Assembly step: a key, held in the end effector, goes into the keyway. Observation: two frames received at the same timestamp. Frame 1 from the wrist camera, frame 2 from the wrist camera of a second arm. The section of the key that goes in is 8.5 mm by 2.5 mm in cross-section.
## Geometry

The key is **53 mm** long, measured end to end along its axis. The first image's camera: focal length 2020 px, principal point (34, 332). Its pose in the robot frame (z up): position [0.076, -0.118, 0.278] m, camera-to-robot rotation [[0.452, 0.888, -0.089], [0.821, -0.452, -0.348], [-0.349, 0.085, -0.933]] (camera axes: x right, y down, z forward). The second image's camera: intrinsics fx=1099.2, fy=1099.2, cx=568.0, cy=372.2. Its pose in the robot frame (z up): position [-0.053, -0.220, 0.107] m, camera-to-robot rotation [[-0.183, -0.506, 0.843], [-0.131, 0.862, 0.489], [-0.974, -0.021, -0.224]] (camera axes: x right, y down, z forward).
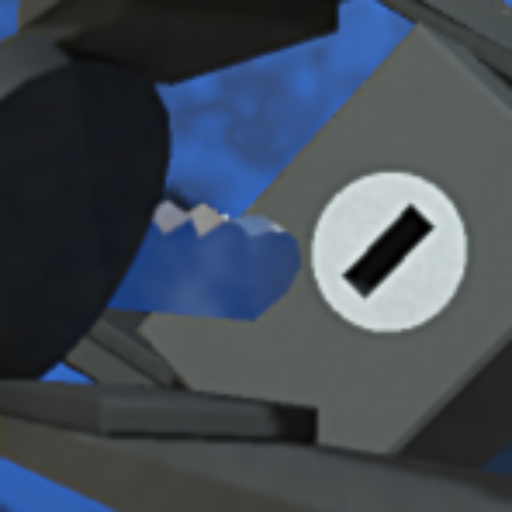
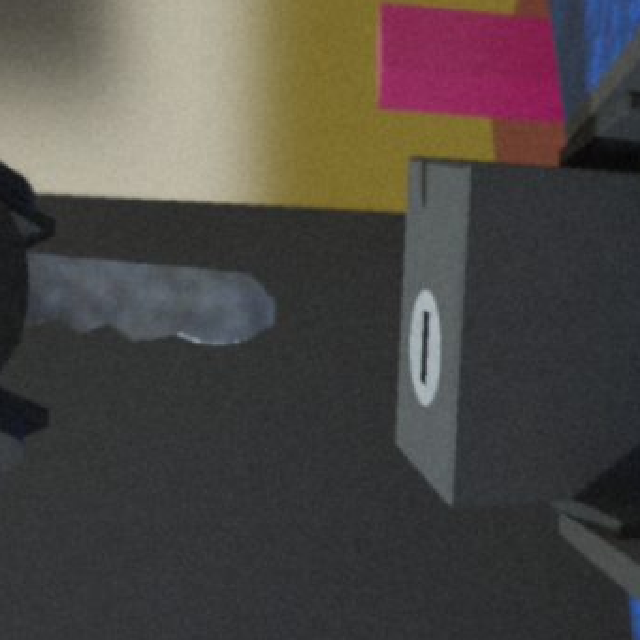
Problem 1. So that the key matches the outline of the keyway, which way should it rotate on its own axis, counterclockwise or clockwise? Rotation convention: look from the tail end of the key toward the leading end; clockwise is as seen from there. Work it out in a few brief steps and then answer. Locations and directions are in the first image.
Across its leading end, its midline runs from (276, 284) to (290, 258)
Matched to the keyway, that would run from (273, 282) to (293, 260)
So it's rolled about 14° counterclockwise
Final answer: clockwise

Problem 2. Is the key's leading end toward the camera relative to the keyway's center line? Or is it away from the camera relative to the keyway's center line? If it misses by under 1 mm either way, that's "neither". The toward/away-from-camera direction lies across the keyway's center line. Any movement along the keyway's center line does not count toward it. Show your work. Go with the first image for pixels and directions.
The first image: leading end at (283, 271), keyway at (388, 251)
The second image: leading end at (271, 313), keyway at (425, 347)
Let g be the gap along the axis, d the offset away from the first image's camera, and s the offset downward in the first image
s ≈ 3.3 mm
In the first image it looks 8.2 mm out along the axis: 0.31 g + 0.95 d - 0.03 s = 8.2
In the second image it looks 17.9 mm out along the axis: 0.97 g - 0.24 d + 0.1 s = 17.9
Solving: g = 18.8 mm, d = 2.6 mm
Final answer: away

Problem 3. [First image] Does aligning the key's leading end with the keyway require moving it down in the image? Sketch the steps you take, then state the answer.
Leading end at (283, 271), keyway at (388, 251)
Gap along the axis ≈ 18.8 mm
Pushed straight in, it lands at (355, 282)
Its miss has a component of 35.8 px down in the image
Scale that way ≈ 10.9 px/mm
Offset = 35.8 / 10.9 = 3.3 mm
Final answer: no

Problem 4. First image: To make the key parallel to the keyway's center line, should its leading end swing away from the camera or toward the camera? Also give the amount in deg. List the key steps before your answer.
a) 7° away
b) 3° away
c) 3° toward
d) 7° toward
Leading end at (283, 271)
30 mm back along its center line: (85, 244)
If it were straight, that would be at (133, 248)
The difference has a component of 49.3 px away from the camera
At about 12.63 px/mm, that's 49.3 / 12.63 = 3.9 mm
Its tail end leans asin(3.9 / 30) = 7° that way, so its leading end points toward the camera
Final answer: a

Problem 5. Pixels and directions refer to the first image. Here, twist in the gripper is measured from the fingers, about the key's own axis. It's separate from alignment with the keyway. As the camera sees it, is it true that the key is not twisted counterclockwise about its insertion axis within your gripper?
Yes

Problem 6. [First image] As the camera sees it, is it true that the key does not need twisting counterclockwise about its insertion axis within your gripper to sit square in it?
No

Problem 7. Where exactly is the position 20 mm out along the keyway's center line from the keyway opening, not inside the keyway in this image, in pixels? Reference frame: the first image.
(313, 236)

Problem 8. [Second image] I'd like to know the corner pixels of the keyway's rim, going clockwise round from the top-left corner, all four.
(423, 308), (430, 313), (426, 386), (420, 380)

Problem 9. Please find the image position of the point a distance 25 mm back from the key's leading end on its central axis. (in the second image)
(37, 295)

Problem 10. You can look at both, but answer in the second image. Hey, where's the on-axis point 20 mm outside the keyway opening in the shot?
(260, 347)

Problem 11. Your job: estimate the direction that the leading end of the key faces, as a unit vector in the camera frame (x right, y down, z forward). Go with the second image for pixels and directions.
[0.87, 0.05, 0.48]

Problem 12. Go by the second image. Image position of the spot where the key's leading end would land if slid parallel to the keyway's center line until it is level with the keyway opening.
(427, 315)

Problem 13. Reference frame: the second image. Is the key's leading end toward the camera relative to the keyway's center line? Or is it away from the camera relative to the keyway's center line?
toward

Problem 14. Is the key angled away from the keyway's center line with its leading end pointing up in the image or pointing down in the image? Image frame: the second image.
down

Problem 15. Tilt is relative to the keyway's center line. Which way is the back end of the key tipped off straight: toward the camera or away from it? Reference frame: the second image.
The back end is tipped toward the camera.

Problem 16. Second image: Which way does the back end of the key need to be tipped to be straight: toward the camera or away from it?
The back end needs to be tipped away from the camera.

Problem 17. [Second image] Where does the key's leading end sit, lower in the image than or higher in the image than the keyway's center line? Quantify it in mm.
higher, 4.0 mm

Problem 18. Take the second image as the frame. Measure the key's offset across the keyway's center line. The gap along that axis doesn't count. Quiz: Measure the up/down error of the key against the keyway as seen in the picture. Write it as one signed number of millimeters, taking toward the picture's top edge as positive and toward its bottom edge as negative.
+4.0 mm
